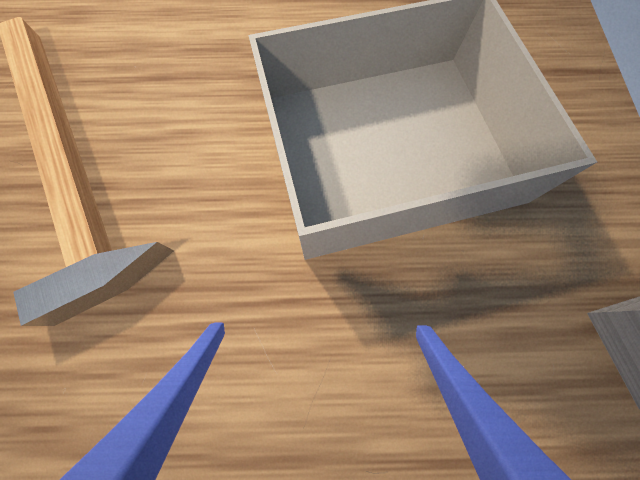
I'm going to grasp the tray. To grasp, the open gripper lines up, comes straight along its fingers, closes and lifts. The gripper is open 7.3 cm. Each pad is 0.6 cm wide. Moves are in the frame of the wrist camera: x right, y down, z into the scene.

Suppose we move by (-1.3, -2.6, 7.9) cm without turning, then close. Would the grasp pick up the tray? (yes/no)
no
